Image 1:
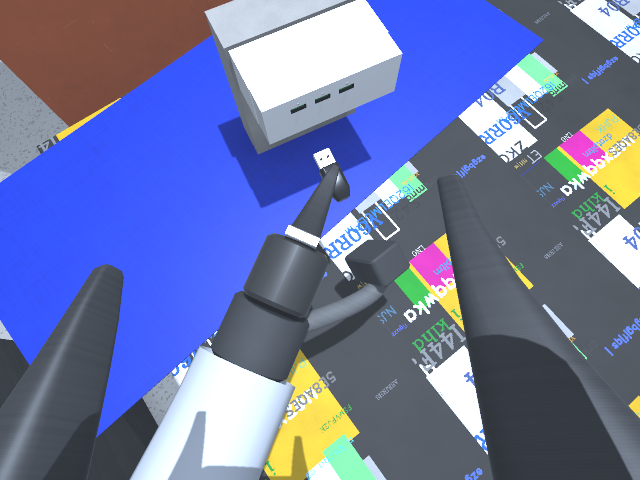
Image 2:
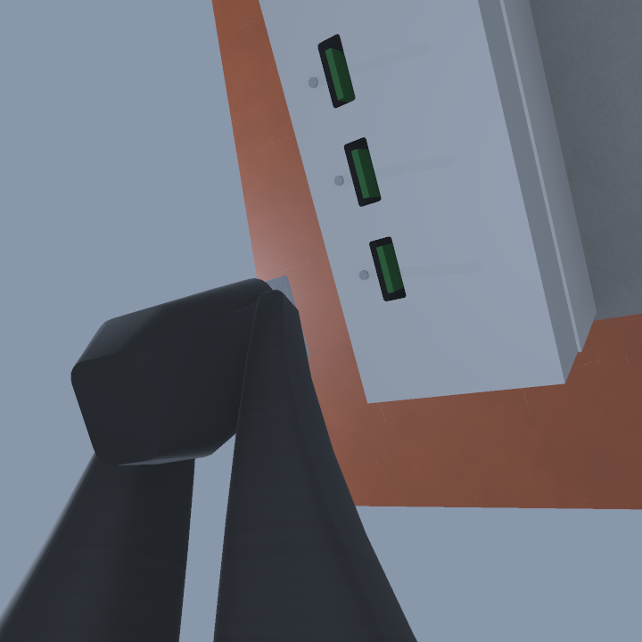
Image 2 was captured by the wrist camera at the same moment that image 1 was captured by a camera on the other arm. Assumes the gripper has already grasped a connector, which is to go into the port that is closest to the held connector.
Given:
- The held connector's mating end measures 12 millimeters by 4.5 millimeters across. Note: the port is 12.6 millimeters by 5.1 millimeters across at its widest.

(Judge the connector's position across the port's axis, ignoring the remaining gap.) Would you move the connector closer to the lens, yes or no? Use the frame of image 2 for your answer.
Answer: No

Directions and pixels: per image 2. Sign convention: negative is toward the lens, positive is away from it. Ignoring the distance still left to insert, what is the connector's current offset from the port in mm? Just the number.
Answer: -0.6

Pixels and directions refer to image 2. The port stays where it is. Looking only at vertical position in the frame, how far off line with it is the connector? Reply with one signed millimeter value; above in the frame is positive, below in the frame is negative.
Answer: -1.3 mm

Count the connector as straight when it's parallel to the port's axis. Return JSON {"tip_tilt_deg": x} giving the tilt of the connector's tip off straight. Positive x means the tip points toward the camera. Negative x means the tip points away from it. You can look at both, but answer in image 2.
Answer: {"tip_tilt_deg": -12}

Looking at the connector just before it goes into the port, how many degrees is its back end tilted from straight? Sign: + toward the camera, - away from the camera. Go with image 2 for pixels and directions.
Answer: +12°

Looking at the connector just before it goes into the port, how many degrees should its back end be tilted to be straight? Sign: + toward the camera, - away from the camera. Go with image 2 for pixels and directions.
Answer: -12°
